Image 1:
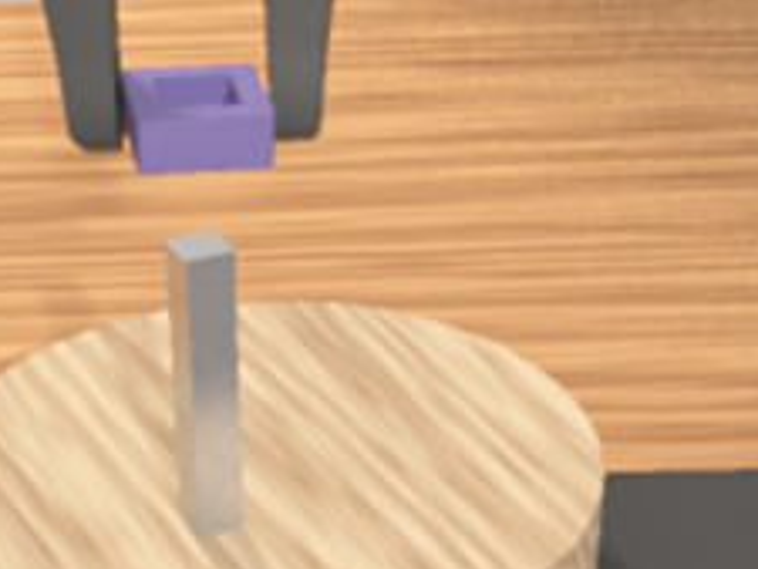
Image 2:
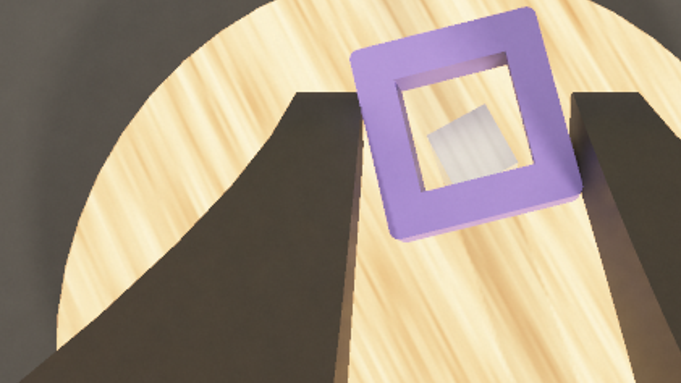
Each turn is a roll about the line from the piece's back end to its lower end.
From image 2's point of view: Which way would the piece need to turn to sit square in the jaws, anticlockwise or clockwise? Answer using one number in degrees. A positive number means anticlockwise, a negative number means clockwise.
-13

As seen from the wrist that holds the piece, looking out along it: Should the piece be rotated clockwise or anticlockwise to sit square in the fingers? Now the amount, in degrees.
Clockwise, 13 degrees
